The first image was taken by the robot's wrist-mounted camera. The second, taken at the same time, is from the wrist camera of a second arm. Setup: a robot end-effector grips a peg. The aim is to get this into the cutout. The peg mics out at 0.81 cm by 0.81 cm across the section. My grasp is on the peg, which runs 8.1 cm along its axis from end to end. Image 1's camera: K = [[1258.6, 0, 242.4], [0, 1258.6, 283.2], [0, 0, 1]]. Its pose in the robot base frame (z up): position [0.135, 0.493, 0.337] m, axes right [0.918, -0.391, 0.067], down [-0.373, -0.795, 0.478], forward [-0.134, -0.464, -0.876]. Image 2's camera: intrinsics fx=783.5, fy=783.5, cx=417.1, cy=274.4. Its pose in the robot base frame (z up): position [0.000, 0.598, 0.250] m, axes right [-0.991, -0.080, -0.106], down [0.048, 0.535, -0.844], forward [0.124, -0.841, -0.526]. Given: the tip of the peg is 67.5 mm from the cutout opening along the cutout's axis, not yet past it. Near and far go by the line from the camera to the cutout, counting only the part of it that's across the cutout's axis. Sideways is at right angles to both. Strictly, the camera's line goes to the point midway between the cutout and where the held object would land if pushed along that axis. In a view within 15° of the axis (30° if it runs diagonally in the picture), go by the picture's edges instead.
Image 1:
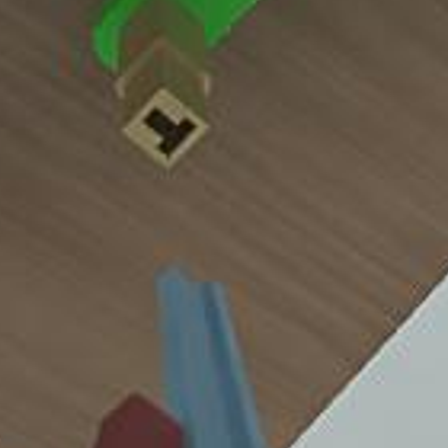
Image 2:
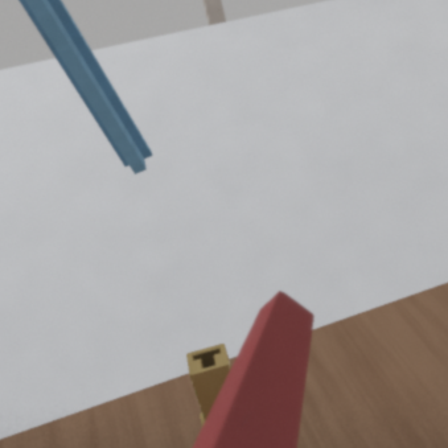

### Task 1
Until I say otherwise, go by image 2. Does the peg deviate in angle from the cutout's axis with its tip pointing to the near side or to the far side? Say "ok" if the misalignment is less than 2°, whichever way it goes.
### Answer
far side
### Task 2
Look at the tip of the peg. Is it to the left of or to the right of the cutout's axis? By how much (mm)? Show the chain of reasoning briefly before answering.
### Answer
Tip at [139, 164], cutout at [207, 358]
Gap along the axis ≈ 67.5 mm
Pushed straight in, it lands at [201, 358]
Its miss has a component of 5.5 px left
Scale that way ≈ 3.26 px/mm
Offset = 5.5 / 3.26 = 1.7 mm
So: left, 1.7 mm
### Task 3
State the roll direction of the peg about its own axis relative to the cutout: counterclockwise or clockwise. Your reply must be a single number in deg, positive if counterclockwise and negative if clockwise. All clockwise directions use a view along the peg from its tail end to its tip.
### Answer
-1
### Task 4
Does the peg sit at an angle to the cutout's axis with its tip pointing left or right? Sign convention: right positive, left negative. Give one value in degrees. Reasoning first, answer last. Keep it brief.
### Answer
Tip at [139, 164]
30 mm back along its center line: [81, 70]
If it were straight, that would be at [104, 56]
The difference has a component of 26.8 px left
At about 4.2 px/mm, that's 26.8 / 4.2 = 6.4 mm
Its tail end leans asin(6.4 / 30) = 12° that way, so its tip points right
So: +12
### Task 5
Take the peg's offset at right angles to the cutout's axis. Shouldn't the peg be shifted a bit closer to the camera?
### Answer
Yes
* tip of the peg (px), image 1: [184, 290]
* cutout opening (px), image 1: [165, 128]
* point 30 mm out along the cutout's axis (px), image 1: [167, 191]
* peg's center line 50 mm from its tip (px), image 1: [200, 395]
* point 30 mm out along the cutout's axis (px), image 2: [182, 279]
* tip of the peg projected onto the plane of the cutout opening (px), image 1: [175, 126]
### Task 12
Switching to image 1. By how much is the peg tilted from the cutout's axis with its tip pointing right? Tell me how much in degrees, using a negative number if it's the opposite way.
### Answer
-1
